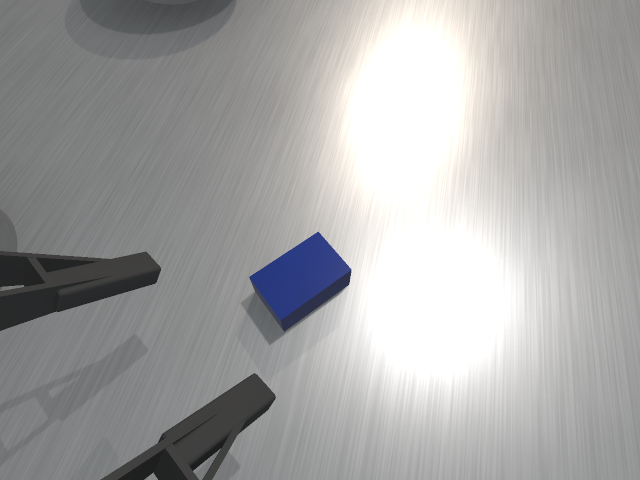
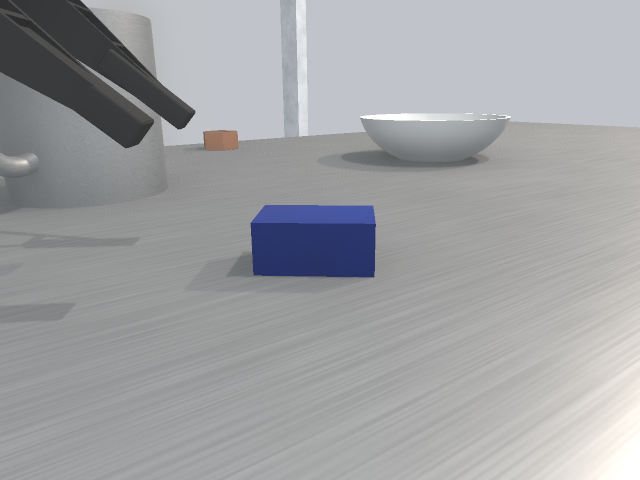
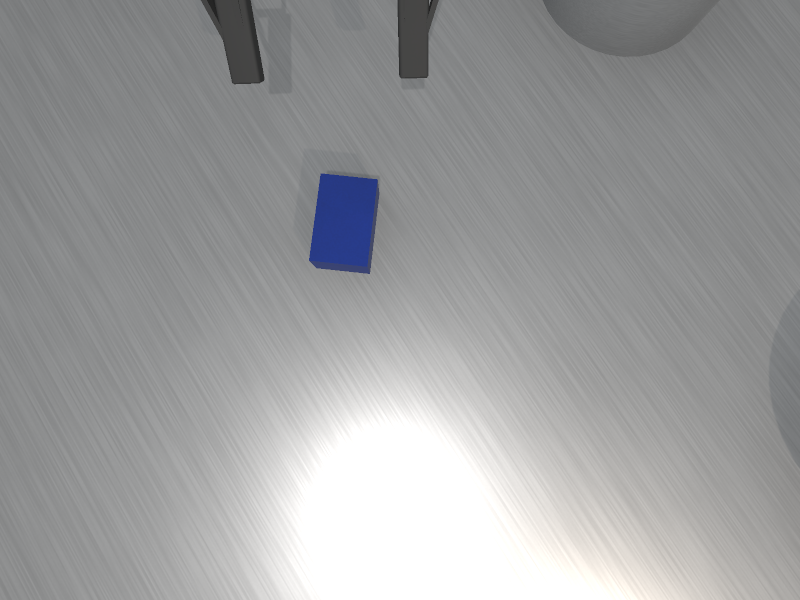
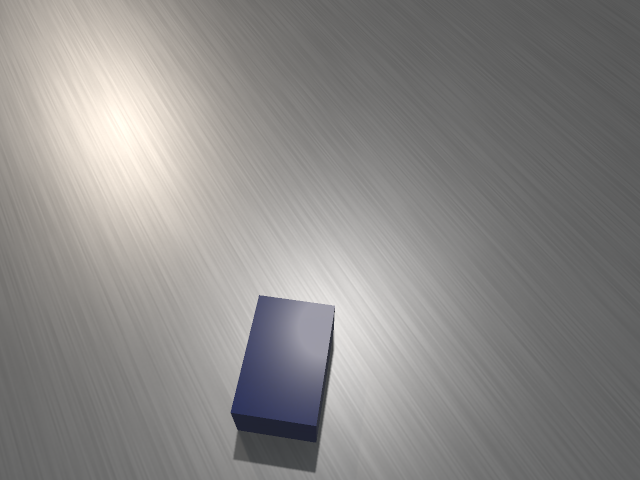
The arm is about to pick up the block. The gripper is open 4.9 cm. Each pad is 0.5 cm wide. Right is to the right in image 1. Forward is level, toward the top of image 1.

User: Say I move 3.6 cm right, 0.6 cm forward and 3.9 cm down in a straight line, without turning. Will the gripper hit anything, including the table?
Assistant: Yes.
